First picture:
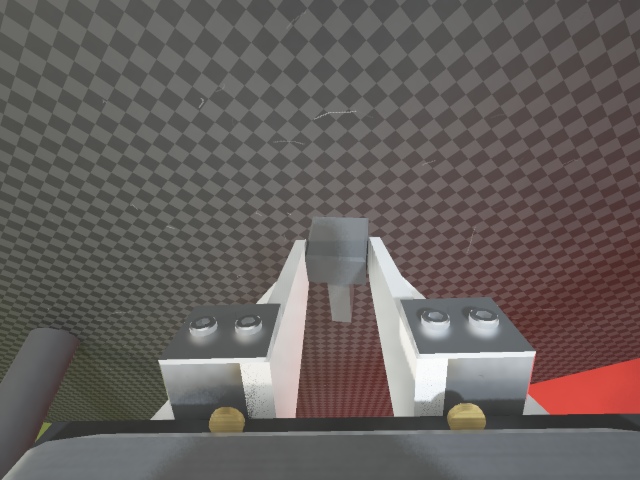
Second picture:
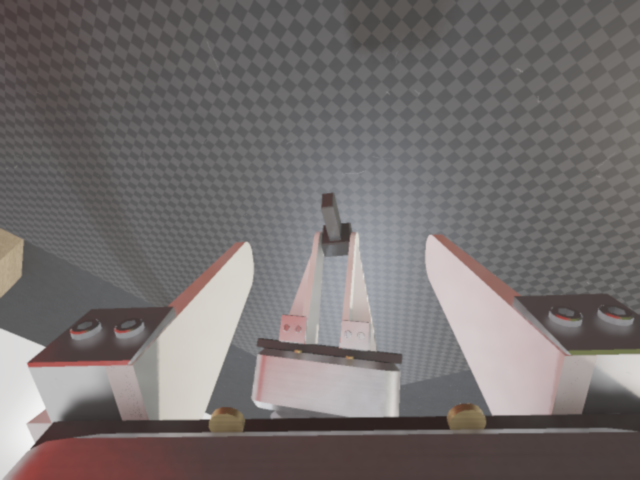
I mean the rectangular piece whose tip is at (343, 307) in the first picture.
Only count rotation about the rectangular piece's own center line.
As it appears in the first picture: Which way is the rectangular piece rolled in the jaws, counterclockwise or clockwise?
clockwise

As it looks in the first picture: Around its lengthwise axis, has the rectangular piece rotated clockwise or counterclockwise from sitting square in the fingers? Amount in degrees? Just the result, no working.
8° clockwise
